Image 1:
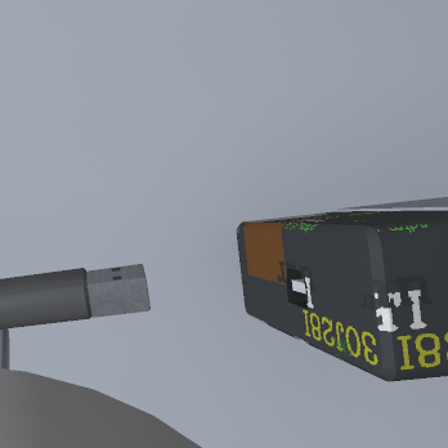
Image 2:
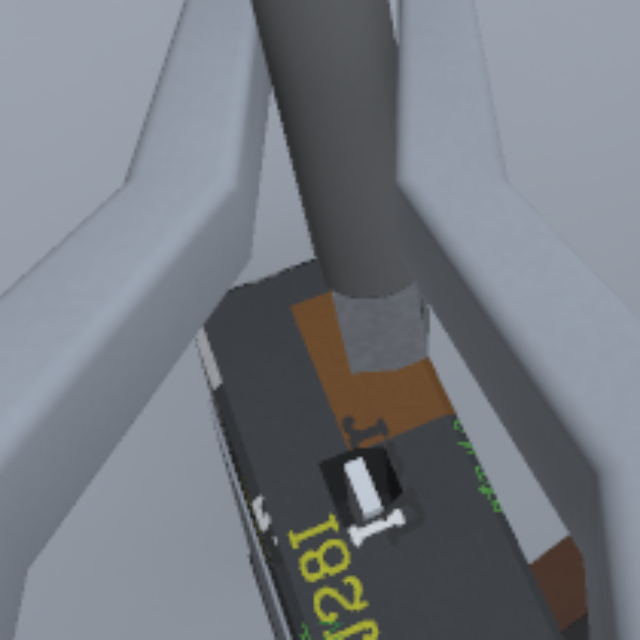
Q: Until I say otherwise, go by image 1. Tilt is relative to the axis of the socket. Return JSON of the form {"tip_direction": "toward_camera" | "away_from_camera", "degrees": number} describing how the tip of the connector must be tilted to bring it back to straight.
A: {"tip_direction": "away_from_camera", "degrees": 8.0}
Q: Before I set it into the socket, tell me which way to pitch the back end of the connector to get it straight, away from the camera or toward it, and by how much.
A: Toward the camera by 8.0°
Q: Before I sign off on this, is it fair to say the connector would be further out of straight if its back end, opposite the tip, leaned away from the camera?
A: Yes
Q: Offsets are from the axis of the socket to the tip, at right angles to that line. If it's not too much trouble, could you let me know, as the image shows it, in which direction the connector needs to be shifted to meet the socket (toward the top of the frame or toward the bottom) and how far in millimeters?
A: Toward the bottom of the frame, 3.7 mm
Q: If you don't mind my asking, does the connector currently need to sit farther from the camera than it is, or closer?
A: farther
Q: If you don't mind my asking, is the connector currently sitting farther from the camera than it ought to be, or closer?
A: closer
